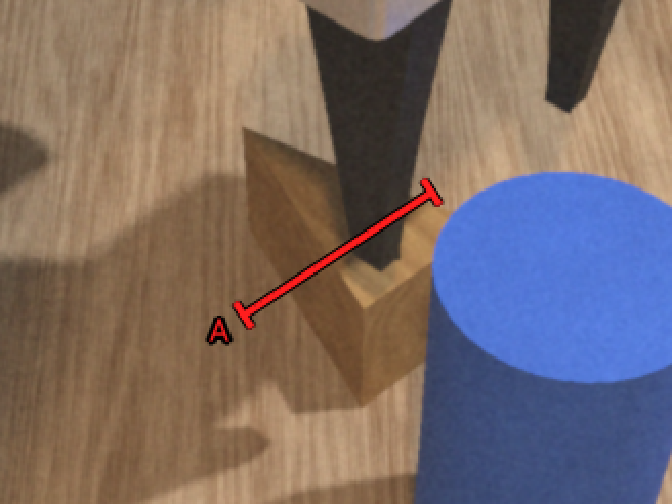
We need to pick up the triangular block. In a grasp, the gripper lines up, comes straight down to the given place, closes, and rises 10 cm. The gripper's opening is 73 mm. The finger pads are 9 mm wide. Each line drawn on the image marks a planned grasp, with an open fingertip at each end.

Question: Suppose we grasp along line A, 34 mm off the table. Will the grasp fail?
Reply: No.
